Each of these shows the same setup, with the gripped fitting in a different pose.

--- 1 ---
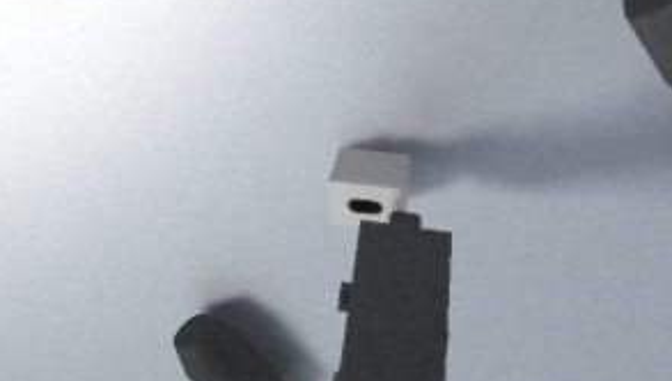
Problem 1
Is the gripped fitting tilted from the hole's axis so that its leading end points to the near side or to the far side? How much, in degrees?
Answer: near side, 6°
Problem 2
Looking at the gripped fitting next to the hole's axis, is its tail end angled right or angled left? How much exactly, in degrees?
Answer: right, 6°

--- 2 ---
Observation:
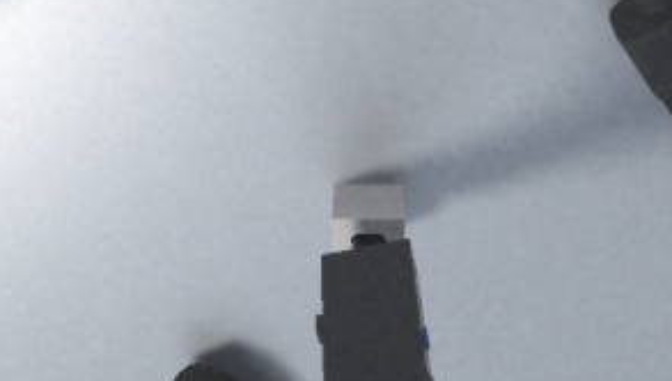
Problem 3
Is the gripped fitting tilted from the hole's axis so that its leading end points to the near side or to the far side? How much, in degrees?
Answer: 0°
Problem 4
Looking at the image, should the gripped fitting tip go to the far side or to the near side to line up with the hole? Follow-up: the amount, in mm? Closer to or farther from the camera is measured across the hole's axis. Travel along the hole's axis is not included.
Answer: 0 mm
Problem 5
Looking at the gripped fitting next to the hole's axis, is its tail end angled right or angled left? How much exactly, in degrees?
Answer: right, 4°

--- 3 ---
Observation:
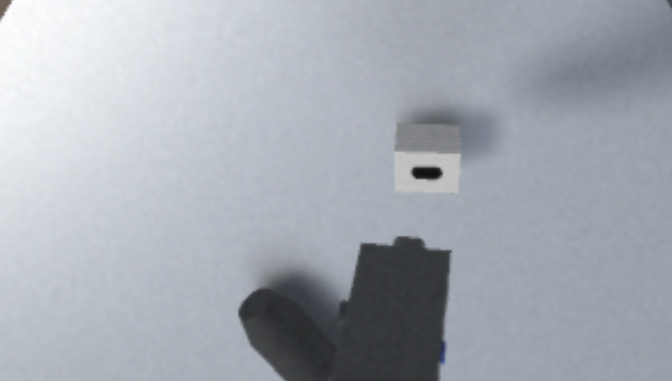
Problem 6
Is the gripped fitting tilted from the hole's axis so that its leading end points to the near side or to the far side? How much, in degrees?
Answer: 0°
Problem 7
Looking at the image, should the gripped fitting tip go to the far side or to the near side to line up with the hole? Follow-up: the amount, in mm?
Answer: far side, 1 mm
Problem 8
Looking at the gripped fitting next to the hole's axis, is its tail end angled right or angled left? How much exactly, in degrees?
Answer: left, 4°

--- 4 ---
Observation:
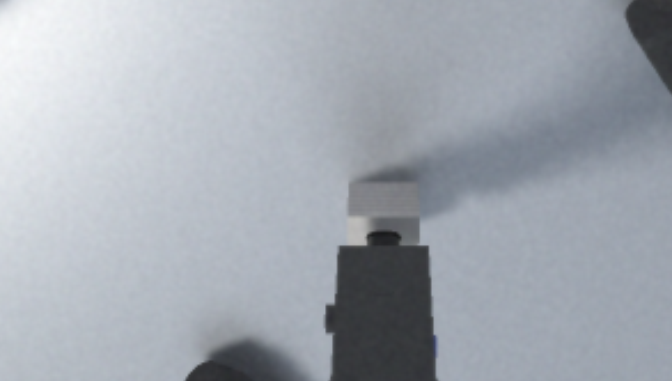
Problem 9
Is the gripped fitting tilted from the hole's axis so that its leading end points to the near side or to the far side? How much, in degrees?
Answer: 0°
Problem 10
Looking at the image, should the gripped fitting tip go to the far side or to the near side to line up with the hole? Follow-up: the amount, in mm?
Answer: 0 mm
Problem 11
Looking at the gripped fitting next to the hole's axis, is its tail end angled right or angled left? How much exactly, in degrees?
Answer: 0°

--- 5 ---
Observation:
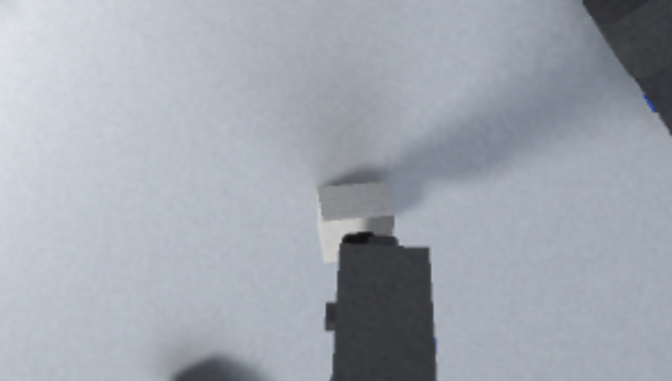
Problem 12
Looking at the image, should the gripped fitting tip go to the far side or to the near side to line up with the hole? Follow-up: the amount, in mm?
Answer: 0 mm
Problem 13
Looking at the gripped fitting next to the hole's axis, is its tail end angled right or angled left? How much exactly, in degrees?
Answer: left, 9°

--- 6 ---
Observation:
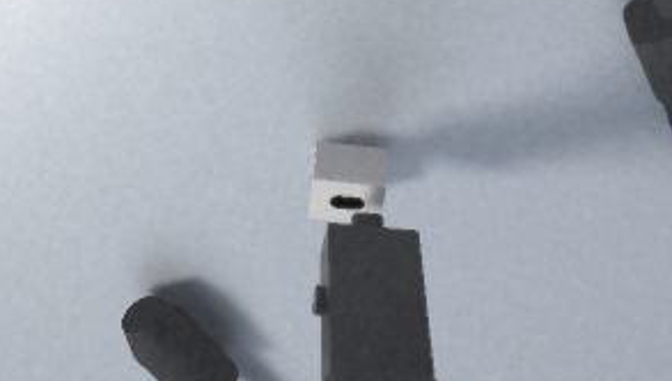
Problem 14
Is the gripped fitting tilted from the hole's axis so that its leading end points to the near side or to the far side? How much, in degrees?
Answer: near side, 1°
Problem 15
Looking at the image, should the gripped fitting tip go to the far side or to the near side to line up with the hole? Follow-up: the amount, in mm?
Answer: 0 mm
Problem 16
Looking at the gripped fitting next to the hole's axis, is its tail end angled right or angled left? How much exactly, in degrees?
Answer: right, 4°

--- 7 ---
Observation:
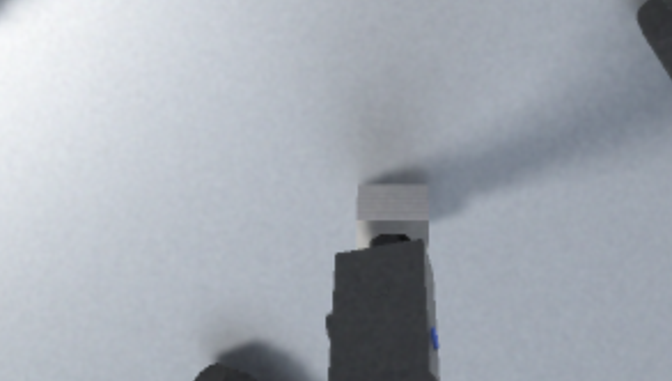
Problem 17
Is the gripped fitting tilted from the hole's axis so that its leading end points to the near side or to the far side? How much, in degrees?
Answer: 0°
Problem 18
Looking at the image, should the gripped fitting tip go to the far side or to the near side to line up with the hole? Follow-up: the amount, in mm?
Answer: 0 mm
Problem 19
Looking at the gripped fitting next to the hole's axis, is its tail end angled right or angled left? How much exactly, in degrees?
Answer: 0°

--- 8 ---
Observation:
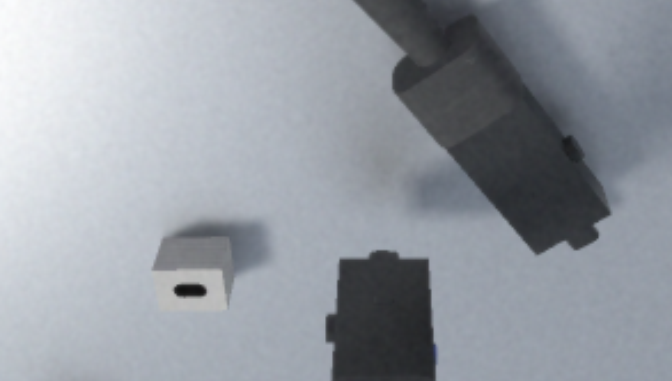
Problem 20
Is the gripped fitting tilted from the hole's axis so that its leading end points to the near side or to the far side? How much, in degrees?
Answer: 0°
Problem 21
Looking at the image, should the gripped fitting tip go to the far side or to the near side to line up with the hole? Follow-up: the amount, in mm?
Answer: far side, 13 mm
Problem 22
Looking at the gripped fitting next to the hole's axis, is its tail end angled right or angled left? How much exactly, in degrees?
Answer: 0°
